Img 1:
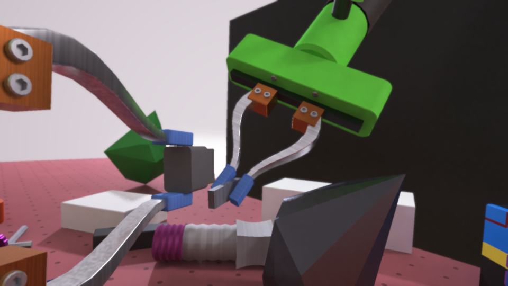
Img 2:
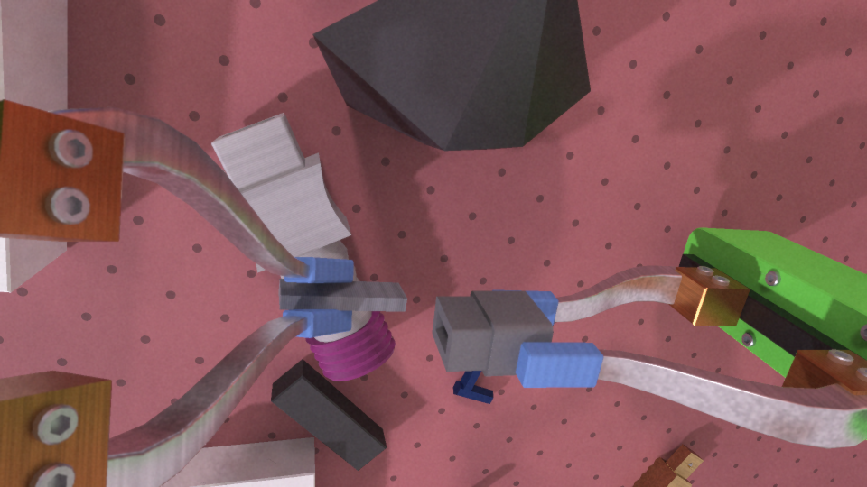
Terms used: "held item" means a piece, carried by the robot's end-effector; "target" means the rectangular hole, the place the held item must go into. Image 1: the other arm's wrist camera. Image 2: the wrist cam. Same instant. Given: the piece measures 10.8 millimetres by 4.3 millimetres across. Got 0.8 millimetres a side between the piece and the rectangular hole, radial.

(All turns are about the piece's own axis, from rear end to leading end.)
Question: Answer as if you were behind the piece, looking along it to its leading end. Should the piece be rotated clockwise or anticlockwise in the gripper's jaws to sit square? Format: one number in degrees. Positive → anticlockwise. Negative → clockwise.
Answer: 23.1
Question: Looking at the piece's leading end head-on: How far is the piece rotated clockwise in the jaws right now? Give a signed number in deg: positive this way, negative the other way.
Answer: -23.1
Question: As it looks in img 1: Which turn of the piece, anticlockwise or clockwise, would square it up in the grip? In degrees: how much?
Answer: 23.1° clockwise
